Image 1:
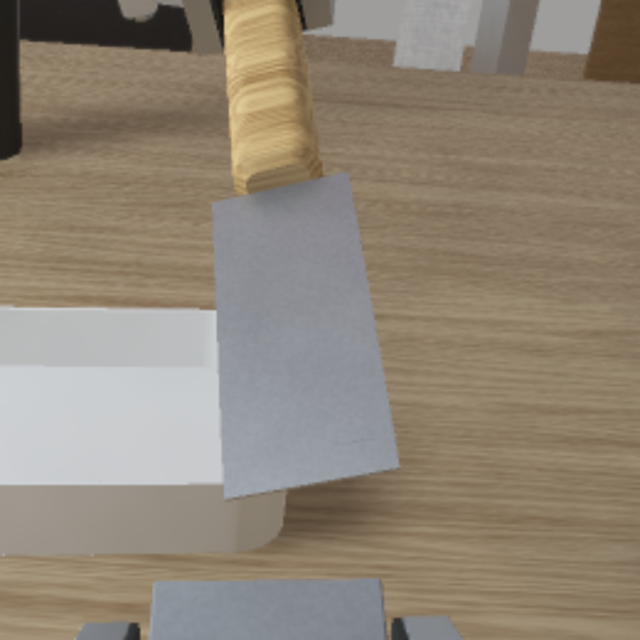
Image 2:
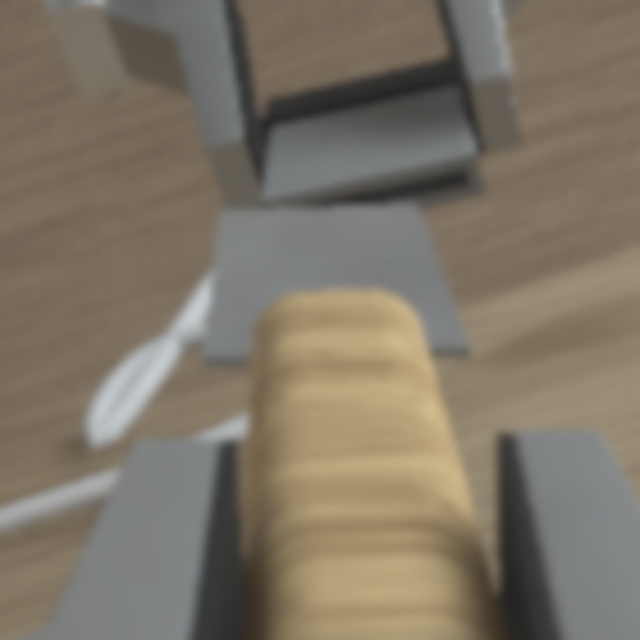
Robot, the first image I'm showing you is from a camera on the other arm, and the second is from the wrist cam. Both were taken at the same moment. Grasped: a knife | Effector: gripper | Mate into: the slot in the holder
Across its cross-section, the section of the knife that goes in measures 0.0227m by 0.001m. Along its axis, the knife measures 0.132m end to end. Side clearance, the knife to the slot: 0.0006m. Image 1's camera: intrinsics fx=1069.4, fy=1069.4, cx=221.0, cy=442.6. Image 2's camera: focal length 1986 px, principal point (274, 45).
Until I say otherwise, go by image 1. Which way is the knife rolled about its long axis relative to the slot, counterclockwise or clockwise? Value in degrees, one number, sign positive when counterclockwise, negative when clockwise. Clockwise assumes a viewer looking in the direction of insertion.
-11
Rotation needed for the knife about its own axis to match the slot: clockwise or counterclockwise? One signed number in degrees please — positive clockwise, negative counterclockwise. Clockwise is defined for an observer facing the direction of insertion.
-11
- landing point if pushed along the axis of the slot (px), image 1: (314, 572)
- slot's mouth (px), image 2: (372, 198)
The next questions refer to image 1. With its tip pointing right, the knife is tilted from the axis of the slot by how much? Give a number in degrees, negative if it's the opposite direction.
3
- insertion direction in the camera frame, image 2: [0.03, -0.20, 0.98]
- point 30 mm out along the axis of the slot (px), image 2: (377, 275)
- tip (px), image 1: (311, 484)
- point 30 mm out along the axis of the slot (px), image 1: (266, 417)
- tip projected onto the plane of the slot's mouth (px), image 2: (320, 177)
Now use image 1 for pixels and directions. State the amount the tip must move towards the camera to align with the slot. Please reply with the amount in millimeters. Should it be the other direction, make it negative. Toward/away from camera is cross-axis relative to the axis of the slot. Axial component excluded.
-4.0
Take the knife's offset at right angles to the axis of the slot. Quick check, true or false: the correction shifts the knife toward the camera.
False
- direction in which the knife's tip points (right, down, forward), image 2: [0.00, -0.13, 0.99]
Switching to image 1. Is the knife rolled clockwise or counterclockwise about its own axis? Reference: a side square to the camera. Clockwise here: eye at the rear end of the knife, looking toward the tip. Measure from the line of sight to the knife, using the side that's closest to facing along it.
clockwise
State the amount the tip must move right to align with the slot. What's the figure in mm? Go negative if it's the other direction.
-5.7
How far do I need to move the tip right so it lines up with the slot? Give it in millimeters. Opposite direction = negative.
-5.7
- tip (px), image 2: (318, 209)
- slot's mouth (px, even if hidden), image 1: (267, 593)
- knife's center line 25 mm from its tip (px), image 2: (324, 259)
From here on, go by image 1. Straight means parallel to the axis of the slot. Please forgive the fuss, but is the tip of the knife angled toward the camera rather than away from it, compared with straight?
No
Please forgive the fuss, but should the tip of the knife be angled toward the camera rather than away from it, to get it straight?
Yes
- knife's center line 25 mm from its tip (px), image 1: (296, 345)
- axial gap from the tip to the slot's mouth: 13.8 mm
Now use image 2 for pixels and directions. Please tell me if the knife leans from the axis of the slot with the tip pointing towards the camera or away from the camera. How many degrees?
4° away
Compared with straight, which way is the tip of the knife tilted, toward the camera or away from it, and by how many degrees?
Away from the camera, 4°
